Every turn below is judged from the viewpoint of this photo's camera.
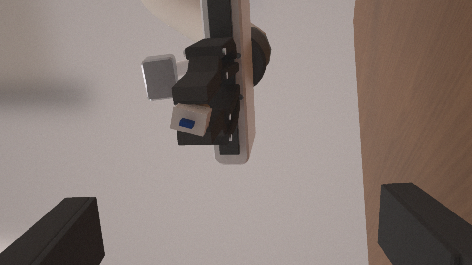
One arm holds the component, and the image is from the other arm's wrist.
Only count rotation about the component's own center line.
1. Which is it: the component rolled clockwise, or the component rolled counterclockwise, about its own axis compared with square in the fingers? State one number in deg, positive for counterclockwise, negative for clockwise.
-16

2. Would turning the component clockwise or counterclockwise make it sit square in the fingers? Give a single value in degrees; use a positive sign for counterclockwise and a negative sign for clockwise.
16
